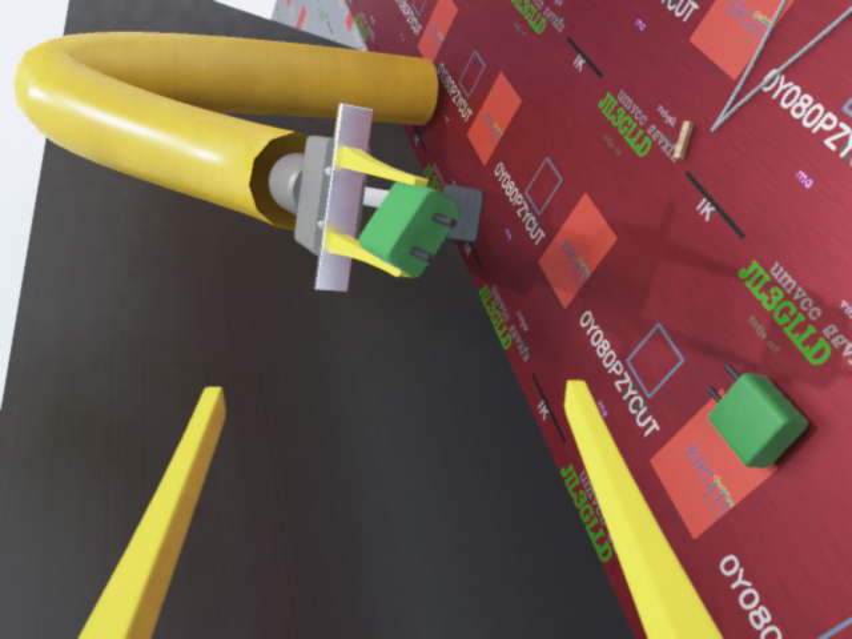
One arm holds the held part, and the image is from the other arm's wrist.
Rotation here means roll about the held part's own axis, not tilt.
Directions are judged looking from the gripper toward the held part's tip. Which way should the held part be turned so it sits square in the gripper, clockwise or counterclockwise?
Clockwise

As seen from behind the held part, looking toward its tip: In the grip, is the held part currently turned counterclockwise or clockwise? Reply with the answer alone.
Counterclockwise

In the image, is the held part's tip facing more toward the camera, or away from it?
Toward

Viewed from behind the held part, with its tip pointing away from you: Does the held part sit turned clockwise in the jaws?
No

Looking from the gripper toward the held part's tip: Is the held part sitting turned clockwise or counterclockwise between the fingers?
Counterclockwise
